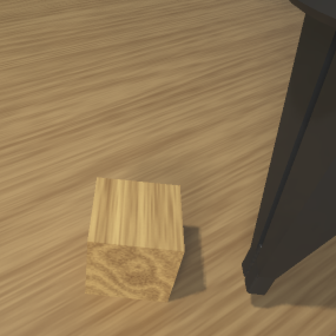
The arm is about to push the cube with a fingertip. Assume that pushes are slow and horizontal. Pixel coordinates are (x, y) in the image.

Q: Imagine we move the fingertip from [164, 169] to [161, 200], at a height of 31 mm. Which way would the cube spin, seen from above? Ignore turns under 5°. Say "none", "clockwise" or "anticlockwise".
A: clockwise
